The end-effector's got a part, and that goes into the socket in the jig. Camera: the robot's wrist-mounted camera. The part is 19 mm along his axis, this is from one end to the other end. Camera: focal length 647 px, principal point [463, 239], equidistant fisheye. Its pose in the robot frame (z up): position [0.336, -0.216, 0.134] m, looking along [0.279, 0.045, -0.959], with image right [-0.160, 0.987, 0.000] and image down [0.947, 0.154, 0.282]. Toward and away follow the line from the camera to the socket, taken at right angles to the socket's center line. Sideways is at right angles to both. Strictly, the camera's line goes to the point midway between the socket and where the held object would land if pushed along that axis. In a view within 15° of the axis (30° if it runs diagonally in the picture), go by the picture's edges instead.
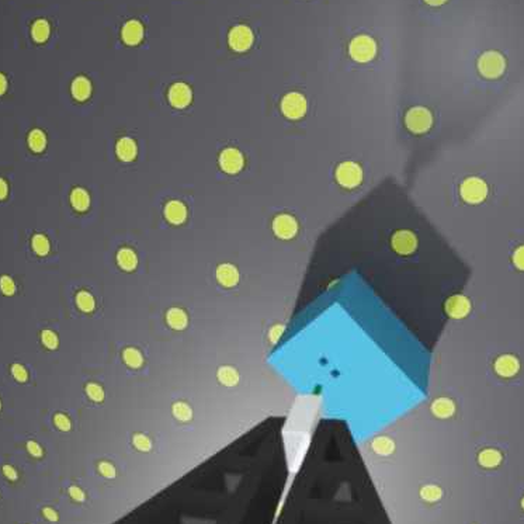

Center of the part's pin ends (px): [320, 394]

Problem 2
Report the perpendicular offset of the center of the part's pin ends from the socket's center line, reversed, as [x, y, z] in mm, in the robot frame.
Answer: [0.6, -0.4, 0.0]
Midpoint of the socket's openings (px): [329, 367]
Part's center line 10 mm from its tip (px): [309, 423]

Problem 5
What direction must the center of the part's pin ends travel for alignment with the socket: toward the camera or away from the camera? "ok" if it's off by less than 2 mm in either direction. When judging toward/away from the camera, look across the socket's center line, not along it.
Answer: ok

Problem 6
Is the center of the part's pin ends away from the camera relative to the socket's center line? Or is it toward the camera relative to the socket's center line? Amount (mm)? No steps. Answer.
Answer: Toward, 0.7 mm
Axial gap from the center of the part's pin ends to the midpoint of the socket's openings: 11.9 mm

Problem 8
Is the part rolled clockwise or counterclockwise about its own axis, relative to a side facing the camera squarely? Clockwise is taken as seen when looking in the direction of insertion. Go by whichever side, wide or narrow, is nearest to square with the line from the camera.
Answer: Counterclockwise

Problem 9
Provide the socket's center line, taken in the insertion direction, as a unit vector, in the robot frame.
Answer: [0.00, 0.00, -1.00]

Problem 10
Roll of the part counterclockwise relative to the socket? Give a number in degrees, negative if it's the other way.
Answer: -39

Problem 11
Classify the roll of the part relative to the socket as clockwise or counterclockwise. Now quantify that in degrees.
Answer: Clockwise, 39°
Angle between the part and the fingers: 0°
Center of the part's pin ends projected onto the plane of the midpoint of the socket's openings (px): [331, 365]
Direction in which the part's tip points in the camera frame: [-0.01, -0.28, 0.96]

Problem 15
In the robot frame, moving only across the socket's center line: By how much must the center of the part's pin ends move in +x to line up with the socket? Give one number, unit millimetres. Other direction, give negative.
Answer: 0.6
